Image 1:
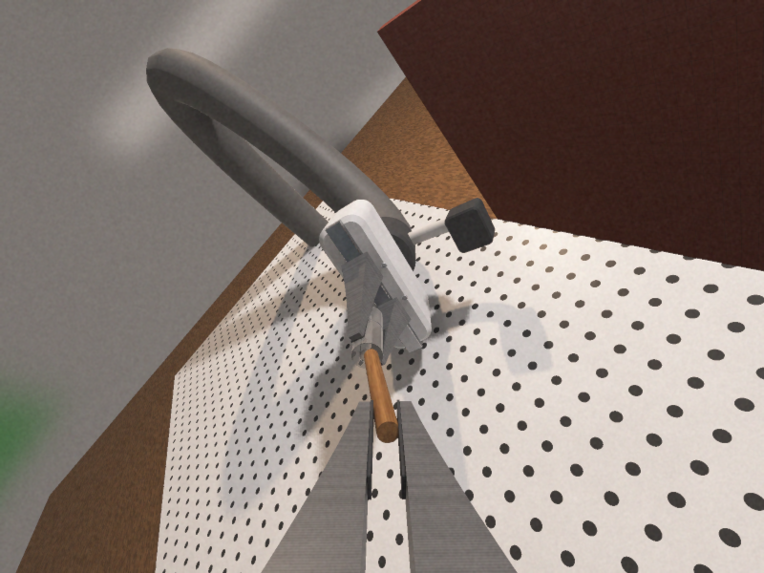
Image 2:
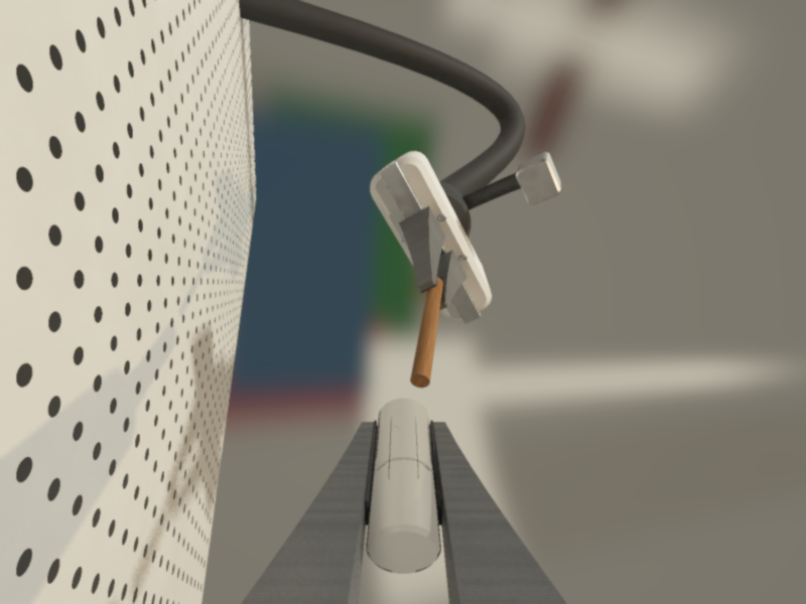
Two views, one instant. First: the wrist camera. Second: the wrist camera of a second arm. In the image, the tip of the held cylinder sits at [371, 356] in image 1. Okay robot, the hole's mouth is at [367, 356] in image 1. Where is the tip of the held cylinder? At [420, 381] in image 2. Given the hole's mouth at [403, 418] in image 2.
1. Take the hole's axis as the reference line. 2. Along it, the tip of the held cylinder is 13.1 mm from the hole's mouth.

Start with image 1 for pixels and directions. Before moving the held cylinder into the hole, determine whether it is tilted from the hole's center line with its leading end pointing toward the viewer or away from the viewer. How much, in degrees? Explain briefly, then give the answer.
If it were straight, the held cylinder would be seen about 36° from end-on
It's seen about 21° from end-on
Its tail end leans 36 - 21 = 15° toward the viewer, so its leading end points away from the viewer
Answer: Away, 15 degrees
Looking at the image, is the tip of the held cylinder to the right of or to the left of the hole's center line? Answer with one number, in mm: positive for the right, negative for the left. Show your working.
Leading end at [371, 356], hole at [367, 356]
Gap along the axis ≈ 13.1 mm
Pushed straight in, it lands at [371, 342]
Its miss has a component of 3.7 px to the right
Scale that way ≈ 1.67 px/mm
Offset = 3.7 / 1.67 = 2.2 mm
Answer: 2.2
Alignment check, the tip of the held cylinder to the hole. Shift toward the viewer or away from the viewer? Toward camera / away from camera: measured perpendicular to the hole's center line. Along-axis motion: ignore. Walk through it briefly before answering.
Image 1: leading end at [371, 356], hole at [367, 356]
Image 2: leading end at [420, 381], hole at [403, 418]
Let g be the gap along the axis, d the offset away from image 1's camera, and s the offset to the right in image 1
s ≈ 2.2 mm
In image 1 it looks -0.1 mm out along the axis: 0.59 g + 0.81 d - 0.01 s = -0.1
In image 2 it looks 14.2 mm out along the axis: 0.67 g - 0.42 d + 0.61 s = 14.2
Solving: g = 13.1 mm, d = -9.7 mm
Answer: Away
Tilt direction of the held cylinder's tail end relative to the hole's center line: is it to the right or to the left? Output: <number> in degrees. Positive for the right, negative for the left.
5
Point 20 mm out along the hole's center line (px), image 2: [403, 385]
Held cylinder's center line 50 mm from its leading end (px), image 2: [431, 306]
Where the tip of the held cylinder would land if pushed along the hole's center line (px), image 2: [421, 403]
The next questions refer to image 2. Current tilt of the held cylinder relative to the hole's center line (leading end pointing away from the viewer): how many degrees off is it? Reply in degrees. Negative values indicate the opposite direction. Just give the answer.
13
